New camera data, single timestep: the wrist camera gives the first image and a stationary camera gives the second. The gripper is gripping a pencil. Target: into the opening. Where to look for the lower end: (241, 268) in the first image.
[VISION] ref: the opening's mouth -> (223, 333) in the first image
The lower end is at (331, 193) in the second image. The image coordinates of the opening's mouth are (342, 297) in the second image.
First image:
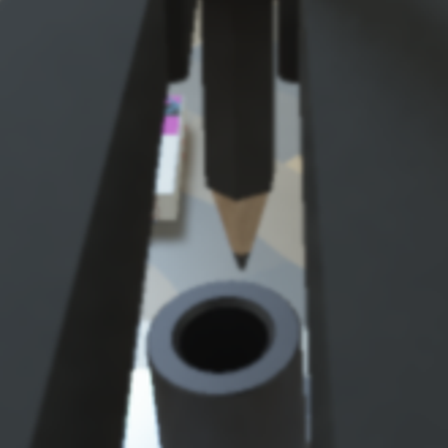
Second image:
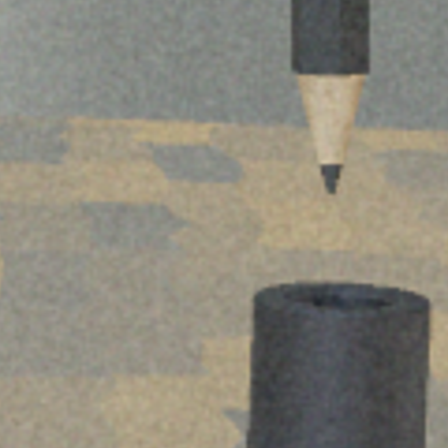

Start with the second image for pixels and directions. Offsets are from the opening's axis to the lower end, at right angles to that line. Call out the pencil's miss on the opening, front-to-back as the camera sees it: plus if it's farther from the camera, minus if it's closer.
+2.8 mm

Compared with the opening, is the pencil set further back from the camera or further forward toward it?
Further back

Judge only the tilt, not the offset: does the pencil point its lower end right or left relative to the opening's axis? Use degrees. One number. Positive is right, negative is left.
+3

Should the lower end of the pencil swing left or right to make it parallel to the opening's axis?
Left
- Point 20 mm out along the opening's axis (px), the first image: (211, 211)
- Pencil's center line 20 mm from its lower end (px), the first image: (240, 136)
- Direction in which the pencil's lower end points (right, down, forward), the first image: [0.00, 0.91, 0.42]
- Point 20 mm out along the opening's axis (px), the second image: (350, 126)
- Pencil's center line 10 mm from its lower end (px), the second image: (330, 107)
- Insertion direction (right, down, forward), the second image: [-0.06, 0.98, 0.17]
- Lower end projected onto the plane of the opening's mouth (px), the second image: (326, 292)
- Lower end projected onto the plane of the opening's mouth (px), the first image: (247, 337)
